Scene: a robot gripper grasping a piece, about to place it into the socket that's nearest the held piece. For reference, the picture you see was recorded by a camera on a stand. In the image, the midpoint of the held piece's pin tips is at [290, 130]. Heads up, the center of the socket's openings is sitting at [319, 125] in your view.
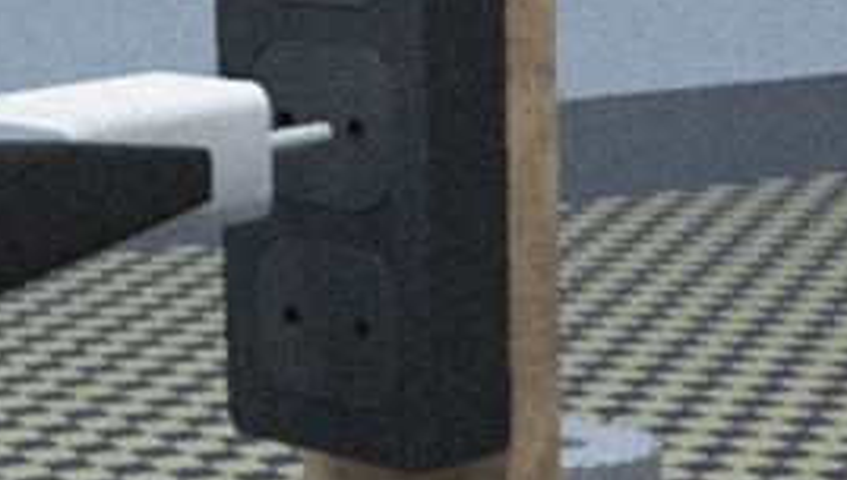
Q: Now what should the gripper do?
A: It's lined up and straight, so guide it straight in.
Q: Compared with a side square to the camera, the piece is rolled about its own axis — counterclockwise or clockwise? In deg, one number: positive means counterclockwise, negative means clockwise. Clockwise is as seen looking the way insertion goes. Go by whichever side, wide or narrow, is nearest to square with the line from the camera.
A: -12
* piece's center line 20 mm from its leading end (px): [210, 144]
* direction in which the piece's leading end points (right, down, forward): [0.73, -0.15, 0.67]
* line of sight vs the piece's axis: 48°
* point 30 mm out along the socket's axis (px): [200, 145]
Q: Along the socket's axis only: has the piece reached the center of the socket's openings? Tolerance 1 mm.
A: no
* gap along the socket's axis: 7.5 mm
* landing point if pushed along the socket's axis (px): [320, 126]
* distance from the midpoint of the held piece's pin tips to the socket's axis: 0.1 mm
